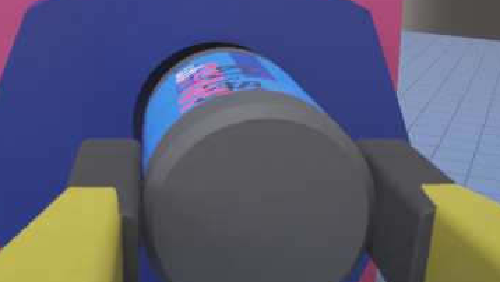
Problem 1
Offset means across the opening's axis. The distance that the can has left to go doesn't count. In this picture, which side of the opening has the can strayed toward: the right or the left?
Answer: It has strayed toward the right.
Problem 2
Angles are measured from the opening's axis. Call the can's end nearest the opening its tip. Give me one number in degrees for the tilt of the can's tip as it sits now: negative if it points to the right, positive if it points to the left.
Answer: -4°
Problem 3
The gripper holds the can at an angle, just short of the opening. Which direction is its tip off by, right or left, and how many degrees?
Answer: Right, 4 degrees
